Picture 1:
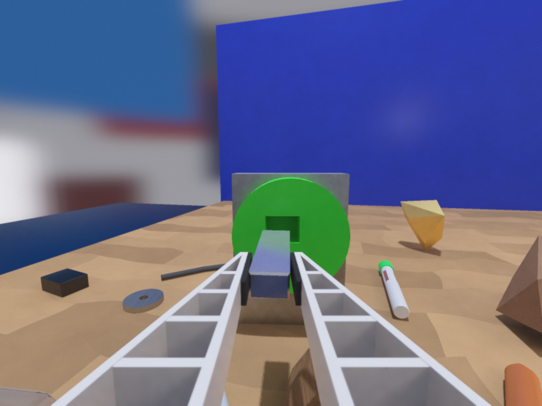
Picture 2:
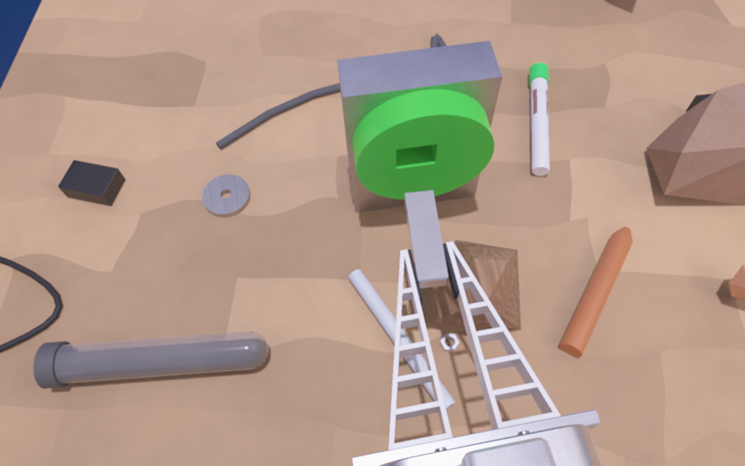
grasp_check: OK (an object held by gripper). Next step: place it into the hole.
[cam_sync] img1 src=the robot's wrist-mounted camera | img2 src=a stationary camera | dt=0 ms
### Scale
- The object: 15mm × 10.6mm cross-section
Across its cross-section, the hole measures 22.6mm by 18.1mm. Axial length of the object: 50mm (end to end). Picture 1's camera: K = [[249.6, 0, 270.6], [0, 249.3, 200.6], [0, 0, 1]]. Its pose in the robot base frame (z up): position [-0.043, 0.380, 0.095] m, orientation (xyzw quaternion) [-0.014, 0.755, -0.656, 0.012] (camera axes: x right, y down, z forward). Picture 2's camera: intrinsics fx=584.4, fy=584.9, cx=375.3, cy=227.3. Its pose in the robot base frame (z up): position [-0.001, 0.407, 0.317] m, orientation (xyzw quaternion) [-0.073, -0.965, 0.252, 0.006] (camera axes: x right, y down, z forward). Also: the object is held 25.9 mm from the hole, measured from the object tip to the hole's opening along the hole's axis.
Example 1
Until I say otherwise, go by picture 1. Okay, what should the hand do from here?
Swing the object's tail end 2° to the right and 3° toward the top of the picture, pivoting on its tip. Shift the object 3.7 mm to the right. Then slide it straight in.
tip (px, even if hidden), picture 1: (276, 239)
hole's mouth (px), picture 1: (282, 229)
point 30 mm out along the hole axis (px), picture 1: (282, 243)
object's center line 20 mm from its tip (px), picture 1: (274, 253)
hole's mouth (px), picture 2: (416, 156)
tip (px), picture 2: (418, 195)
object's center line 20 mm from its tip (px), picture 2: (423, 229)
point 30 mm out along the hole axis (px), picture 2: (426, 202)
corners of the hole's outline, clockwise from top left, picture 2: (396, 149), (437, 144), (435, 163), (396, 168)
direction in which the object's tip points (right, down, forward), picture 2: [-0.11, -0.89, 0.43]
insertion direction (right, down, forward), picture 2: [-0.14, -0.86, 0.49]
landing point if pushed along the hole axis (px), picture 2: (409, 156)
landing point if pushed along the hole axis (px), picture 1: (276, 227)
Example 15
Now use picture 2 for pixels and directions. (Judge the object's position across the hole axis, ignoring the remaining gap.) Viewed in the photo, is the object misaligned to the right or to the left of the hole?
Left
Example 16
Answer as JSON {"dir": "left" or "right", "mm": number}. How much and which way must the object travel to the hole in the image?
{"dir": "right", "mm": 3.4}
